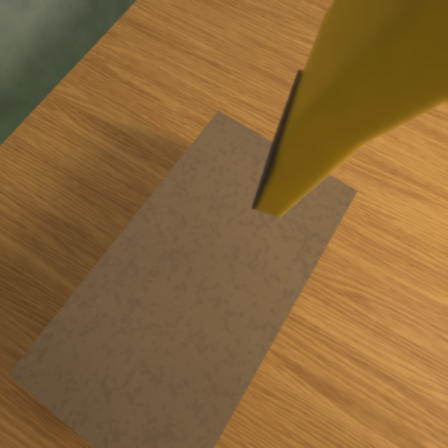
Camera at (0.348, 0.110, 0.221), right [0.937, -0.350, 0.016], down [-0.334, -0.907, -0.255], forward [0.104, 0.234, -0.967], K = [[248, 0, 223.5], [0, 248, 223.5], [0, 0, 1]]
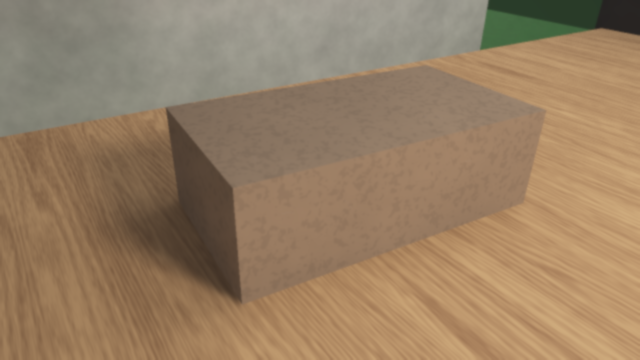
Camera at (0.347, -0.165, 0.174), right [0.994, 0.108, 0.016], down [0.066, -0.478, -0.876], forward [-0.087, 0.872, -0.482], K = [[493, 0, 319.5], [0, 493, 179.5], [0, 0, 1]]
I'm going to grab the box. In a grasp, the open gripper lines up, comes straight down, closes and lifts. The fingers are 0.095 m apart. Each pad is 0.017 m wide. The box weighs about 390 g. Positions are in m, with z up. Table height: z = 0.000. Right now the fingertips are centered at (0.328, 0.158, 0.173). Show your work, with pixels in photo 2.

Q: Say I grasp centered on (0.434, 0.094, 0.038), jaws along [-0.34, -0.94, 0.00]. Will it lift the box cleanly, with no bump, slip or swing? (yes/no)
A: Open fingertips: (503, 224) and (524, 152)
Their height above the table: 0.038 m
Way in: a finger hits the box at (520, 107).
Answer: no
